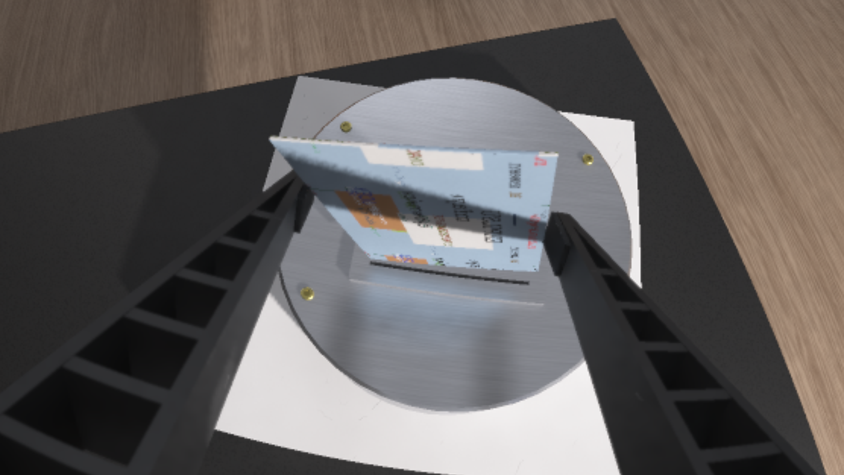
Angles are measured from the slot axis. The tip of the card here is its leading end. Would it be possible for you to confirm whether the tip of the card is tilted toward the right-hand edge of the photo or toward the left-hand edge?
It is tilted toward the right-hand edge.

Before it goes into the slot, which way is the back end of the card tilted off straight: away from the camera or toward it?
The back end is tilted 5° toward the camera.

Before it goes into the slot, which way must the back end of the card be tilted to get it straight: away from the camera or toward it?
The back end must be tilted 5° away from the camera.
